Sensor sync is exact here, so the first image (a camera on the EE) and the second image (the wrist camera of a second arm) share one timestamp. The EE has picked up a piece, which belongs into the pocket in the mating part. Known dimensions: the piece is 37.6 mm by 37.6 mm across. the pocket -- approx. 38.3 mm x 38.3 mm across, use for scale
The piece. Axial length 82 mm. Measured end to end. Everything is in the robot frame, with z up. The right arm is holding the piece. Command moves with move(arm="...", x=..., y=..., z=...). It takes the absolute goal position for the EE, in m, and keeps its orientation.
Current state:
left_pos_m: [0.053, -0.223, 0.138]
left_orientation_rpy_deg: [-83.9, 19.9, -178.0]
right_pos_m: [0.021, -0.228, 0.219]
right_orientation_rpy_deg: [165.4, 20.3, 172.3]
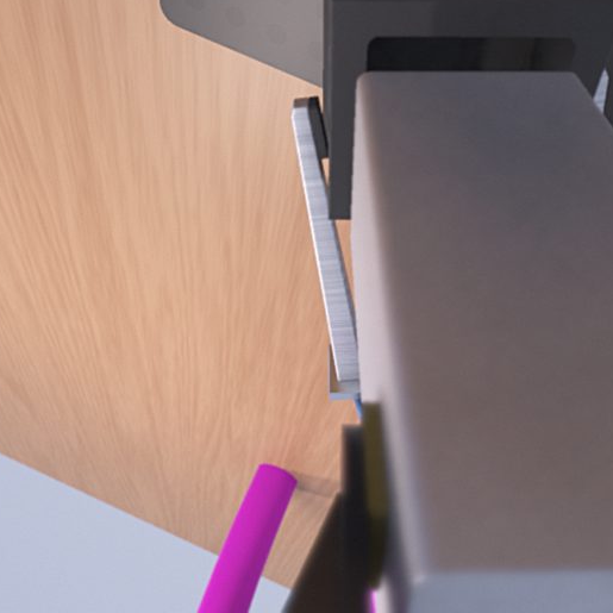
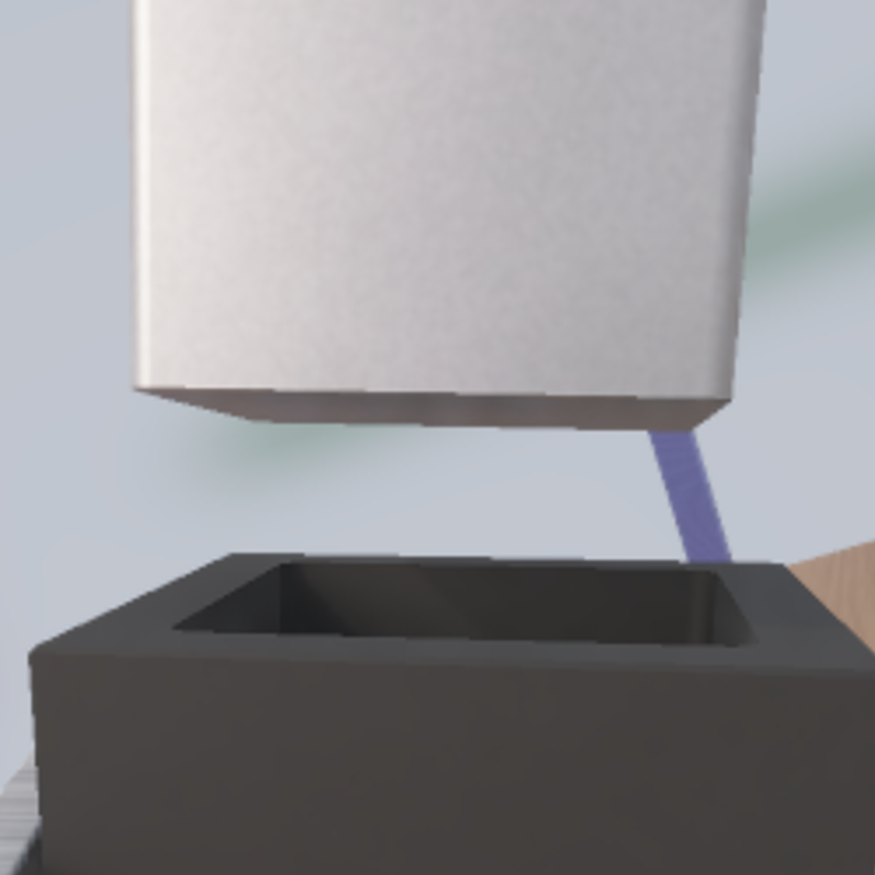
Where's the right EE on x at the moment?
0.021
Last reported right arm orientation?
[165.4, 20.3, 172.3]
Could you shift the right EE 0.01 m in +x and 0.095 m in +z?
move(arm="right", x=0.031, y=-0.228, z=0.314)
